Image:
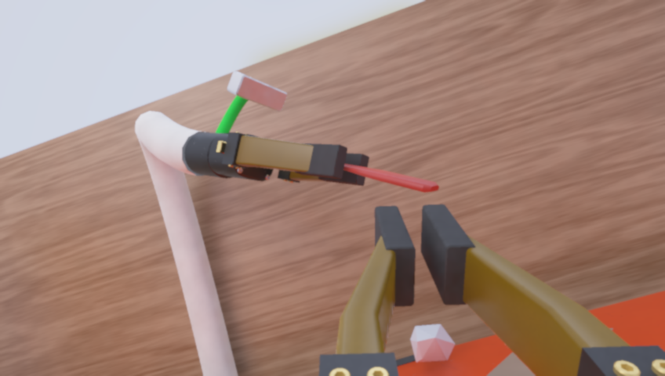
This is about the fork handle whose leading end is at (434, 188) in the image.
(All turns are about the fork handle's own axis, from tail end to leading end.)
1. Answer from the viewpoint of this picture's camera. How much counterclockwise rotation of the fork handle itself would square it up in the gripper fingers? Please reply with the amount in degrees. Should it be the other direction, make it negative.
-19
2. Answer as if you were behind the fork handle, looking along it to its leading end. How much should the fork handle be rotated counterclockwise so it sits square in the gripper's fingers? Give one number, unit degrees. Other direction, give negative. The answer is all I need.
19
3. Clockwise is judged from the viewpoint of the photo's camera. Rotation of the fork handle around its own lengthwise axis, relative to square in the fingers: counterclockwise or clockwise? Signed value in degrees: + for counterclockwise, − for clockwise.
19
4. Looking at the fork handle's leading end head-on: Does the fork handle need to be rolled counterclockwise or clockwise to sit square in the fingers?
clockwise
